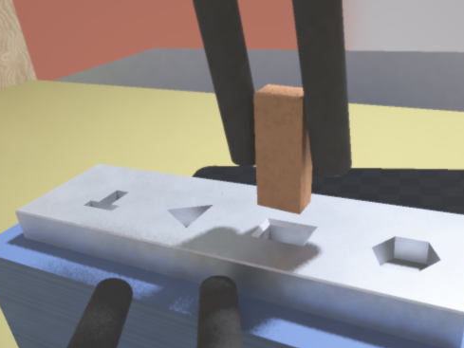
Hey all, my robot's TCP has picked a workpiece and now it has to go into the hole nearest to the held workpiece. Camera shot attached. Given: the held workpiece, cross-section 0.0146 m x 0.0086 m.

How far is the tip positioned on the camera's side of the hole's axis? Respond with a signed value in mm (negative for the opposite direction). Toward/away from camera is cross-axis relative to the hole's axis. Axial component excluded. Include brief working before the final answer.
Tip at (283, 204), hole at (284, 231)
Gap along the axis ≈ 9.4 mm
Pushed straight in, it lands at (285, 229)
Its miss has a component of 1.4 px further from the camera
Scale that way ≈ 1.58 px/mm
Offset = 1.4 / 1.58 = 0.9 mm
=> -0.9
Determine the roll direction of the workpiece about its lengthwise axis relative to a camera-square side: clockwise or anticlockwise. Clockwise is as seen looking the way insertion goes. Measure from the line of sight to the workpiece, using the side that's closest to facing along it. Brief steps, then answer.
Across its tip, its midline runs from (264, 200) to (304, 209)
Square to the camera, that would run from (262, 204) to (305, 204)
So it's rolled about 24° clockwise
=> Clockwise
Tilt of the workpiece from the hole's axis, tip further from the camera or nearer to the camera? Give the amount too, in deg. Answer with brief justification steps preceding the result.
Tip at (283, 204)
30 mm back along its center line: (284, 112)
If it were straight, that would be at (277, 111)
The difference has a component of 1.0 px nearer to the camera
At about 1.07 px/mm, that's 1.0 / 1.07 = 0.9 mm
Its upper end leans asin(0.9 / 30) = 2° that way, so its tip points further from the camera
=> Further, 2°
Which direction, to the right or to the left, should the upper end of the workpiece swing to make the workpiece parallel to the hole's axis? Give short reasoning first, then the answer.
Tip at (283, 204)
30 mm back along its center line: (284, 112)
If it were straight, that would be at (277, 111)
The difference has a component of 6.5 px to the right
At about 3.54 px/mm, that's 6.5 / 3.54 = 1.8 mm
Its upper end leans asin(1.8 / 30) = 3° that way, so its tip points to the left
=> Left
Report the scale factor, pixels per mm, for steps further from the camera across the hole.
1.6
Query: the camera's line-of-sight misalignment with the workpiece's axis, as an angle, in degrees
60°
